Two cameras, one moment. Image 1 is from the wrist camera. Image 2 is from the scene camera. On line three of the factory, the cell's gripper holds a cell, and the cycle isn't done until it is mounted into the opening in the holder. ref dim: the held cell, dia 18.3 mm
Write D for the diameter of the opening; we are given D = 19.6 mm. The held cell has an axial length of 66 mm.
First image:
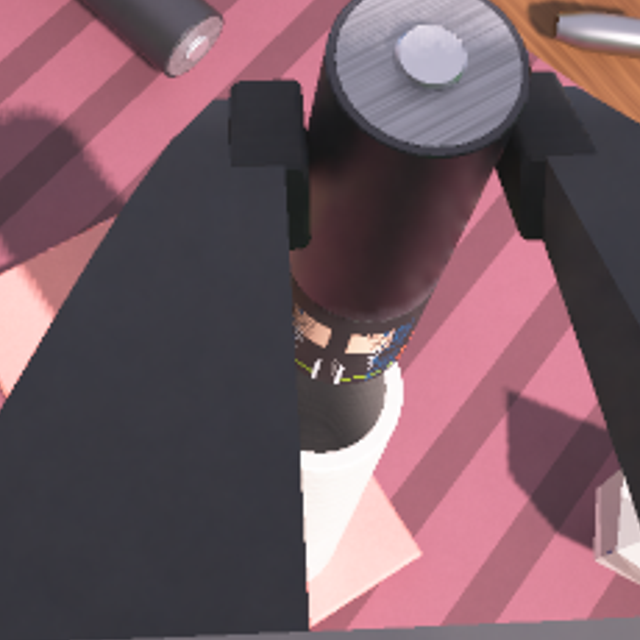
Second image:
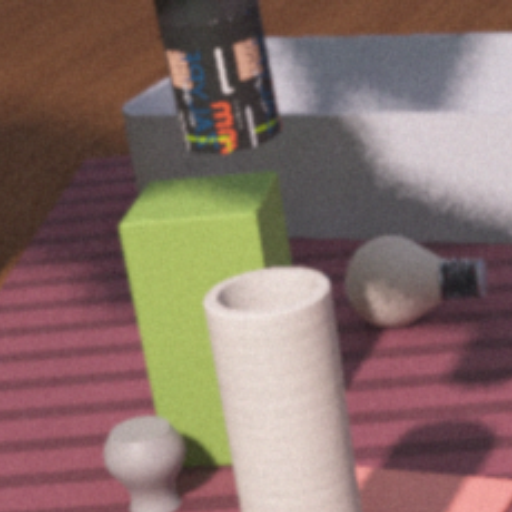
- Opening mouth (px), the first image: [318, 385]
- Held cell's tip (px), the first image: [340, 314]
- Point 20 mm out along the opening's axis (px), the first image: [335, 334]
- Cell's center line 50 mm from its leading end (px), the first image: [402, 137]
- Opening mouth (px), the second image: [266, 290]
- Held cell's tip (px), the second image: [233, 137]
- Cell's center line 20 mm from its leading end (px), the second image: [211, 29]
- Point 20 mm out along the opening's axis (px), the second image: [250, 191]
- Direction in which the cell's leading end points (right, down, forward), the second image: [0.16, 0.85, 0.50]
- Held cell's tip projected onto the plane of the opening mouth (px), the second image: [258, 292]
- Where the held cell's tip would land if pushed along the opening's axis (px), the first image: [314, 394]
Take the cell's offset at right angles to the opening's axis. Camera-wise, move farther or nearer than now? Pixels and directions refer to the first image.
Farther
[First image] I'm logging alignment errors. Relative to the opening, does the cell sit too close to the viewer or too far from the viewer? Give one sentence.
It sits too close to the viewer.
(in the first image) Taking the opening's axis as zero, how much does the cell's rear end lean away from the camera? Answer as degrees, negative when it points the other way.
-2
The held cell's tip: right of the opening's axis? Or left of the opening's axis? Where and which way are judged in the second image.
Left
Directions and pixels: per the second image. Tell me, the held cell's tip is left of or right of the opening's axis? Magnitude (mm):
Left, 2 mm
